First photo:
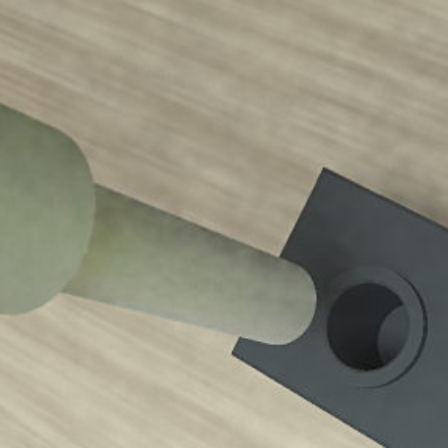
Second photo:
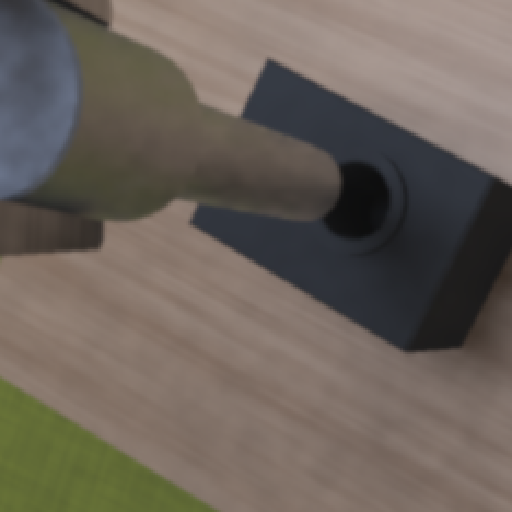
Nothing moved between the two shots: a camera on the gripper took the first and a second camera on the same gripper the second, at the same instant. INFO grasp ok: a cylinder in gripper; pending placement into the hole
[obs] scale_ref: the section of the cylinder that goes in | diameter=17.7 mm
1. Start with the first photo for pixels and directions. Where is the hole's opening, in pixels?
(365, 326)

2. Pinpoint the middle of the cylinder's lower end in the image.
(279, 303)

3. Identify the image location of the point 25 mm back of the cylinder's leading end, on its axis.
(205, 279)

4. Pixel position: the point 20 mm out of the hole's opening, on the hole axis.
(330, 315)

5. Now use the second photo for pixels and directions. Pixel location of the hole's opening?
(353, 200)

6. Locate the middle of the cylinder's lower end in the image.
(305, 183)

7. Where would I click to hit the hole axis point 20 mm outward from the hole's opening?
(317, 189)

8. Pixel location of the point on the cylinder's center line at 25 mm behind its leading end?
(253, 169)

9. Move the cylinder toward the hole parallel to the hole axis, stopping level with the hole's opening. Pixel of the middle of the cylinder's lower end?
(369, 203)

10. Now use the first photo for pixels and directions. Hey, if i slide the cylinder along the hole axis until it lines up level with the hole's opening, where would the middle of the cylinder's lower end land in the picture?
(347, 323)

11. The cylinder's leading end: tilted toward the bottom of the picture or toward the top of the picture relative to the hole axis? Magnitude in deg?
1° down

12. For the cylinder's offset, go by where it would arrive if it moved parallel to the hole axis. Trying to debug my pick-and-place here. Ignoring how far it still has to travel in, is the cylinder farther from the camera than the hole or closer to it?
Farther

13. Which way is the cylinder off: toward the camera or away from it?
Away from the camera, 4.9 mm.

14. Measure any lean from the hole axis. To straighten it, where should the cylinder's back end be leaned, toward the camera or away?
It should be leaned toward the camera.

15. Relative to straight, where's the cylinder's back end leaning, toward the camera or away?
It's leaning away from the camera.
